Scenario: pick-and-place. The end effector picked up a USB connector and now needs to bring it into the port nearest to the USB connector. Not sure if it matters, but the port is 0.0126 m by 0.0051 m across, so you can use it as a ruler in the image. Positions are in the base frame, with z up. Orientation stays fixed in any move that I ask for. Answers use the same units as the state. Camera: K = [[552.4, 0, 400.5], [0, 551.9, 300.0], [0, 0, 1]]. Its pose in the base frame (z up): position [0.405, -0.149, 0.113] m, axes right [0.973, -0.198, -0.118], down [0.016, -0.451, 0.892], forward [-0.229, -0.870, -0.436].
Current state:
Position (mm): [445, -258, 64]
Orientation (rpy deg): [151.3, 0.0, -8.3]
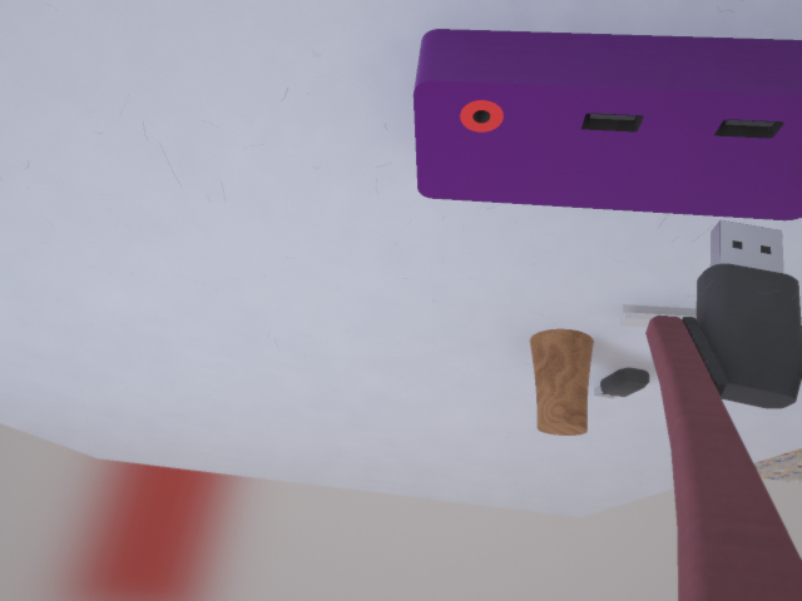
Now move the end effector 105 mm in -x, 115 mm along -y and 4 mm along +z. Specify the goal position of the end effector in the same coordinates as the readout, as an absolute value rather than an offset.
[340, -373, 68]
